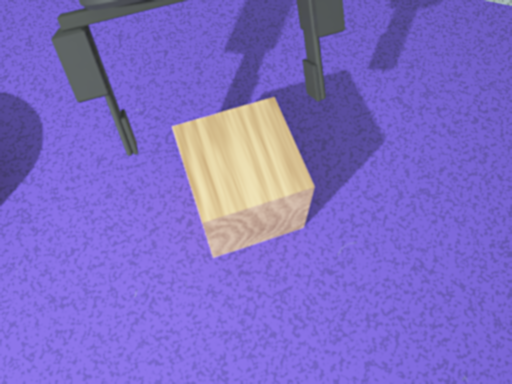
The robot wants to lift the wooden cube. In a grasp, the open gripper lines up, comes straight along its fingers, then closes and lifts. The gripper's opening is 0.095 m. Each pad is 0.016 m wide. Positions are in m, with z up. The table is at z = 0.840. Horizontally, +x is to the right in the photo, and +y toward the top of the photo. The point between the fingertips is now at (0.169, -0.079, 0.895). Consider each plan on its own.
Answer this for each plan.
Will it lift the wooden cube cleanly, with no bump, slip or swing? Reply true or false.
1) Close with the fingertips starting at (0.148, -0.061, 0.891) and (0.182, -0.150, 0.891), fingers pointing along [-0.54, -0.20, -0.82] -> true
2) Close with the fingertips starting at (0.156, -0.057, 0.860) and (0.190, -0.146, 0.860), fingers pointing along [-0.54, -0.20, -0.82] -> true
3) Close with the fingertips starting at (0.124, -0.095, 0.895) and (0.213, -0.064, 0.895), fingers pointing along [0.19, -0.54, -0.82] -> true
